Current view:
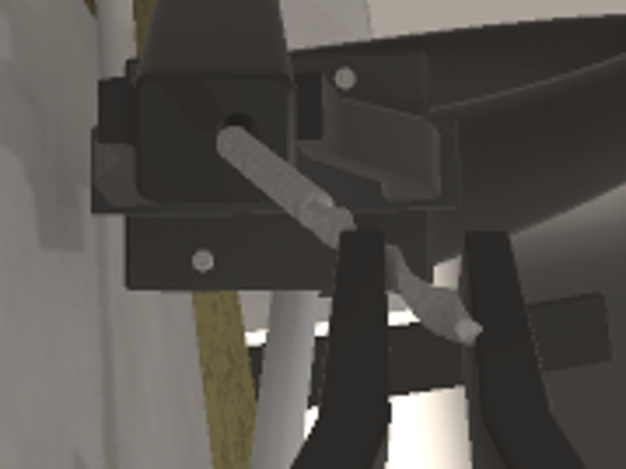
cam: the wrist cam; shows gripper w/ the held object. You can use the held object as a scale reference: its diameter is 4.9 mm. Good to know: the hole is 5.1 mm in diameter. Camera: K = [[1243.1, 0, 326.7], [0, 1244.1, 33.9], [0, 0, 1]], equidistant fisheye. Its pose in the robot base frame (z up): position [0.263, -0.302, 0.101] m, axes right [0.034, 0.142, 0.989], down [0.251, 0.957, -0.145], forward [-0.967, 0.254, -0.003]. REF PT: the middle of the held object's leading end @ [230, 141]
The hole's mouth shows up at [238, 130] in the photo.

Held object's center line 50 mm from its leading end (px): [401, 278]
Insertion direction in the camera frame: [-0.08, -0.24, 0.97]
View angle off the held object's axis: 29 deg
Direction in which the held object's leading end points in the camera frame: [-0.44, -0.23, 0.87]
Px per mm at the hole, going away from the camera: 6.4
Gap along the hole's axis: 5.6 mm
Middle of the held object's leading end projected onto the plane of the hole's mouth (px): [230, 128]
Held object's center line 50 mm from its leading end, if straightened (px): [233, 295]

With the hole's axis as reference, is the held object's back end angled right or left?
Right

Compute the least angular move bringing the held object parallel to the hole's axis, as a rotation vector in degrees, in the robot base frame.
[0, 21, -3]

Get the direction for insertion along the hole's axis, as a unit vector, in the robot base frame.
[-1.00, 0.00, -0.05]

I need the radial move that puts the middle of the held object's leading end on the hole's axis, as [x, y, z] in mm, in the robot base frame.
[0.0, 0.4, 1.1]
